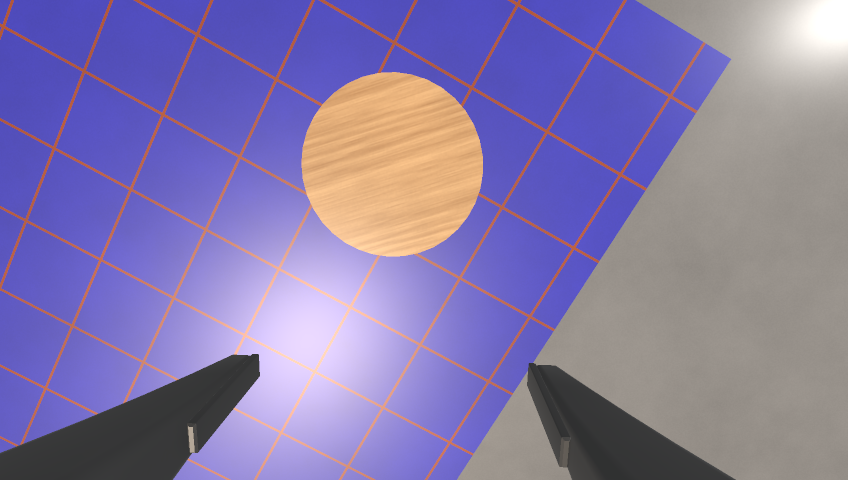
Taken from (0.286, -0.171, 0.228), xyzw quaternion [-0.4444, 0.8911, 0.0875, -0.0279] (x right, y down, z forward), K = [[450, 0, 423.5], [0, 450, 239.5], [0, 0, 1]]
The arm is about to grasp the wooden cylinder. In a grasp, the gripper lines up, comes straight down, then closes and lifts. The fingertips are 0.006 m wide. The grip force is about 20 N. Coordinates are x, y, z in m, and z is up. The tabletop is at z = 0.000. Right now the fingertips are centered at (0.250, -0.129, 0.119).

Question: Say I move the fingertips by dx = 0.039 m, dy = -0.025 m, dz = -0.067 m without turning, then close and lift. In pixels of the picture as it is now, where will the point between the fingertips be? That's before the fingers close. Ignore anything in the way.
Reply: (398, 178)

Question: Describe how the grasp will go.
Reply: It's held firmly, and lifts cleanly.

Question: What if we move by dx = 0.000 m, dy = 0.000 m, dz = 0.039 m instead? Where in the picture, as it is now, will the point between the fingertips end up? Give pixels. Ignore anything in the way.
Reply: (373, 473)

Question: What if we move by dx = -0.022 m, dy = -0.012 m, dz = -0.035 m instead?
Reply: (471, 351)

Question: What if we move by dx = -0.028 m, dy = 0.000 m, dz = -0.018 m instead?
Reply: (453, 409)

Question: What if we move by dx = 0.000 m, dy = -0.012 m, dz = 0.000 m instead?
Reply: (429, 343)

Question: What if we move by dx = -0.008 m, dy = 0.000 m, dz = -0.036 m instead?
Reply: (418, 338)

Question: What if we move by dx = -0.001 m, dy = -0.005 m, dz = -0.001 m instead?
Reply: (408, 360)

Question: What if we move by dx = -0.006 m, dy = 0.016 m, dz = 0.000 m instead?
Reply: (360, 418)
